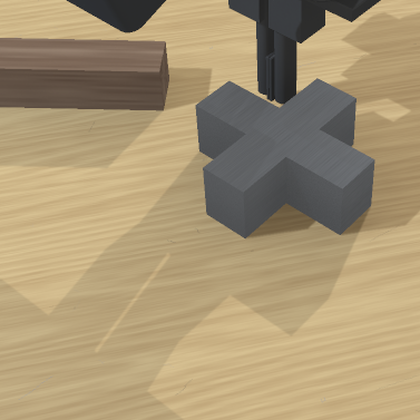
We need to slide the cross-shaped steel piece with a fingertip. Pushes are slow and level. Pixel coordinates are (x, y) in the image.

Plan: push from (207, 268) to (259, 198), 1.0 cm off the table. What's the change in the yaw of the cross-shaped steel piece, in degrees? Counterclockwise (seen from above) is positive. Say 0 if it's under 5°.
0
